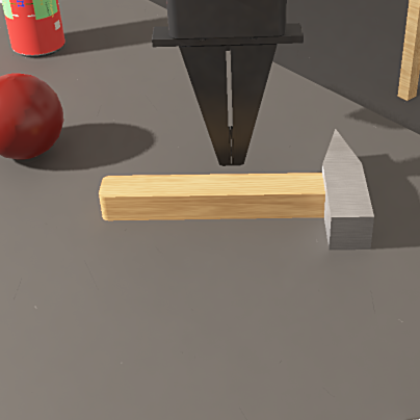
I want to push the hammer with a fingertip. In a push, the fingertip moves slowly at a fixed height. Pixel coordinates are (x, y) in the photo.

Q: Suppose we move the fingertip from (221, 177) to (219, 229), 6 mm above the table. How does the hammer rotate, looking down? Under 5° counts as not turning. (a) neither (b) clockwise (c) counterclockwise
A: c
